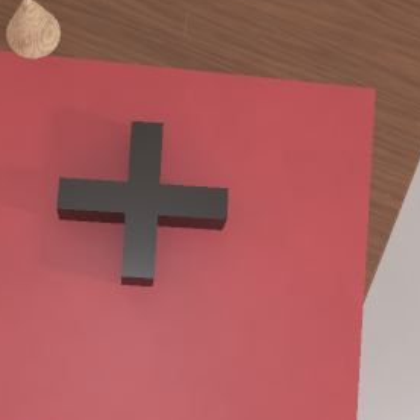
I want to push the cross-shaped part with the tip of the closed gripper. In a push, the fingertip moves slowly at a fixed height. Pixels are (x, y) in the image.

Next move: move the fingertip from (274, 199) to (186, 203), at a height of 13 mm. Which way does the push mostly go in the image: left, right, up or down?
left

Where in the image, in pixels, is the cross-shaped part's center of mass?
(142, 204)

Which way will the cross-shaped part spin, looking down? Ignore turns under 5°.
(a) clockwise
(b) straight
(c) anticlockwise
b
